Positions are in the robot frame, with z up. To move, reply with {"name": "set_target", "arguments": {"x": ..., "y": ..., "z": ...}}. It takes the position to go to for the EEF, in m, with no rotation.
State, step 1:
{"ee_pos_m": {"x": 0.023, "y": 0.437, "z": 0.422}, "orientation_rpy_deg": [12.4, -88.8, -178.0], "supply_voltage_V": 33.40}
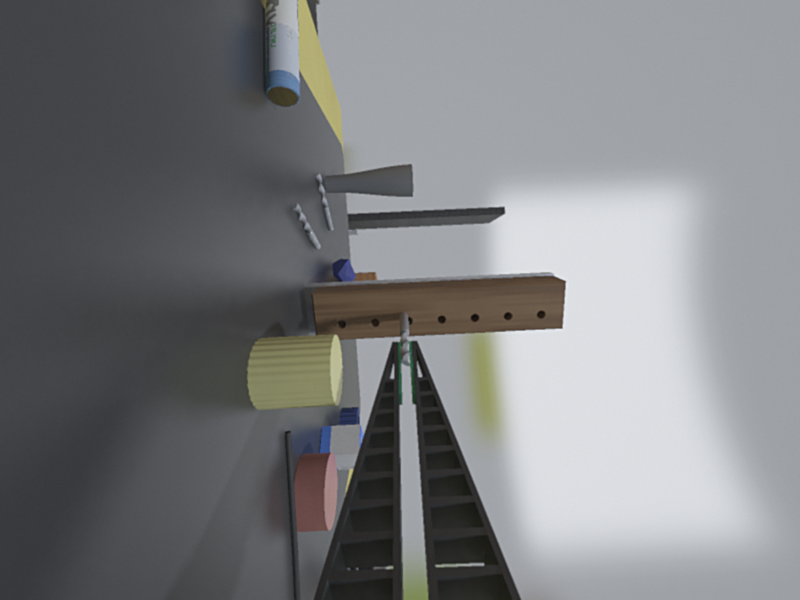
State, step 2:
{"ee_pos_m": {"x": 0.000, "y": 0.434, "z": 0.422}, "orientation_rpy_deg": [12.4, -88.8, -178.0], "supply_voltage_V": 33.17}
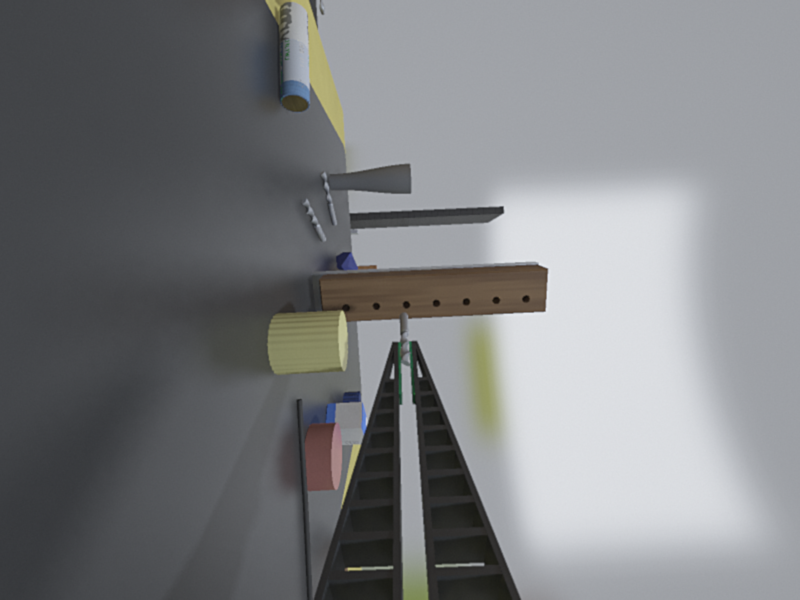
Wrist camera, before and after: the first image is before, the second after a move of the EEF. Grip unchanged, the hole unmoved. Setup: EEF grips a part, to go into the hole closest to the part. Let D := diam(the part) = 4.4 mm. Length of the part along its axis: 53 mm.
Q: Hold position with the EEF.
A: {"name": "set_target", "arguments": {"x": 0.000, "y": 0.434, "z": 0.422}}

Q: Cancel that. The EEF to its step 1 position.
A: {"name": "set_target", "arguments": {"x": 0.023, "y": 0.437, "z": 0.422}}
